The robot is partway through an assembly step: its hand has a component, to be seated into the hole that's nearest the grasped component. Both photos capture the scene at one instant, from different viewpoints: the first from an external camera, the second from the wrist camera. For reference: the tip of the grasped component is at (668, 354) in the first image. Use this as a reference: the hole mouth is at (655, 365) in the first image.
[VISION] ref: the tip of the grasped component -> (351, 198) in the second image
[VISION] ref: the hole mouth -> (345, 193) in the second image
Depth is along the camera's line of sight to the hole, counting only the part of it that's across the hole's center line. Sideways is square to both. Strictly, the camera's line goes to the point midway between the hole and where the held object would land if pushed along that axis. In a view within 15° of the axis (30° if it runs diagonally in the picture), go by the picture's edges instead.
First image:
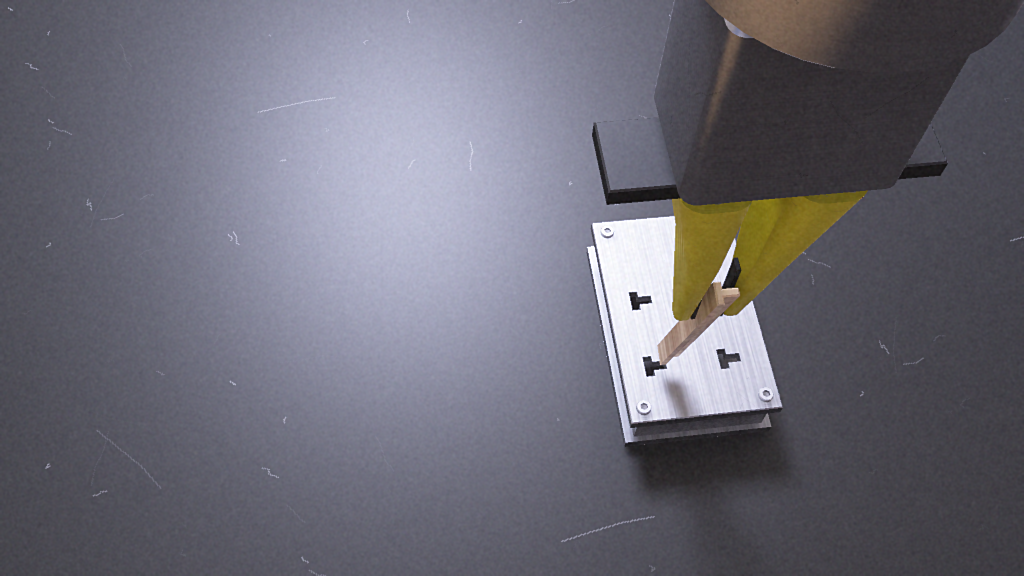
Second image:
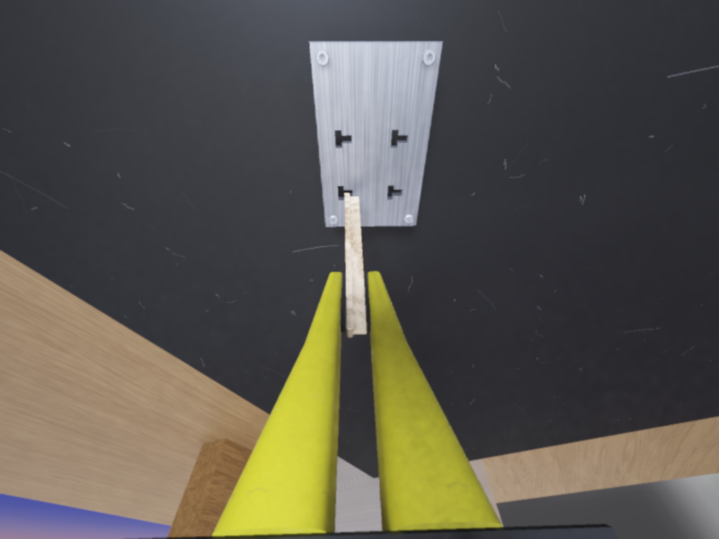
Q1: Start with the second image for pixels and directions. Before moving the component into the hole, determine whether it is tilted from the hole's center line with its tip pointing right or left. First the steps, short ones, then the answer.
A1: Tip at (351, 198)
50 mm back along its center line: (354, 268)
If it were straight, that would be at (351, 248)
The difference has a component of 3.6 px right
At about 2.34 px/mm, that's 3.6 / 2.34 = 1.5 mm
Its tail end leans asin(1.5 / 50) = 2° that way, so its tip points left
=> Left

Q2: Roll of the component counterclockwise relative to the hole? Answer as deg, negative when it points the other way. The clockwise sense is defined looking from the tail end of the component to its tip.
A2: 0

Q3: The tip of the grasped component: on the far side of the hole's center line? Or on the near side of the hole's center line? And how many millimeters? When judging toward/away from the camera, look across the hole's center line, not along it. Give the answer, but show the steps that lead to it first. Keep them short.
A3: The second image: tip at (351, 198), hole at (345, 193)
The first image: tip at (668, 354), hole at (655, 365)
Let g be the gap along the axis, d the offset away from the second image's camera, and s the offset to the right in the second image
s ≈ 3.8 mm
In the second image it looks 2.4 mm out along the axis: 0.38 g + 0.92 d - 0.03 s = 2.4
In the first image it looks 5.5 mm out along the axis: 0.47 g - 0.8 d + 0.37 s = 5.5
Solving: g = 7.8 mm, d = -0.5 mm
=> Near side, 0.5 mm

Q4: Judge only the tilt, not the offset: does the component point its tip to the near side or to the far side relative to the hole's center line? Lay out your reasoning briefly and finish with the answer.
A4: Tip at (351, 198)
50 mm back along its center line: (354, 268)
If it were straight, that would be at (351, 248)
The difference has a component of 22.8 px to the far side
At about 1.89 px/mm, that's 22.8 / 1.89 = 12.1 mm
Its tail end leans asin(12.1 / 50) = 14° that way, so its tip points to the near side
=> Near side

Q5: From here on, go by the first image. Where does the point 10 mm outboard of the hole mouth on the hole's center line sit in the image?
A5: (659, 353)

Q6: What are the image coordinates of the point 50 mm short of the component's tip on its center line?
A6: (701, 319)

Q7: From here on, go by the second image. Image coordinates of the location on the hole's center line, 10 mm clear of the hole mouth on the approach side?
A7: (345, 200)

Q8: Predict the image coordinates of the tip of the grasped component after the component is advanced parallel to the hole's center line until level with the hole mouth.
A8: (351, 192)

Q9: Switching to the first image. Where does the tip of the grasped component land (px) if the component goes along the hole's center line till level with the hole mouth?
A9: (664, 363)
